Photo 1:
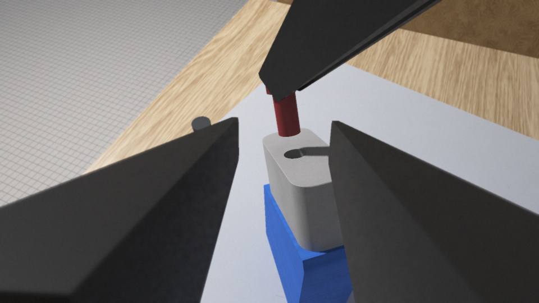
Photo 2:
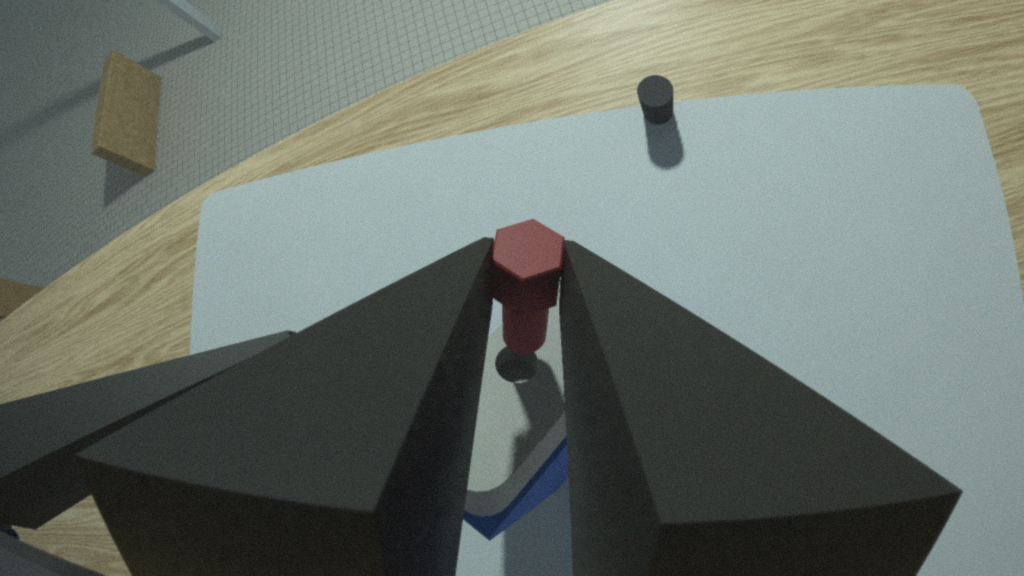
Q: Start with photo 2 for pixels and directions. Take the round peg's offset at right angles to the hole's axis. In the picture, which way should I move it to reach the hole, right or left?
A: left

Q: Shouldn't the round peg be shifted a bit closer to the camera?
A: Yes

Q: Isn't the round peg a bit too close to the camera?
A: No
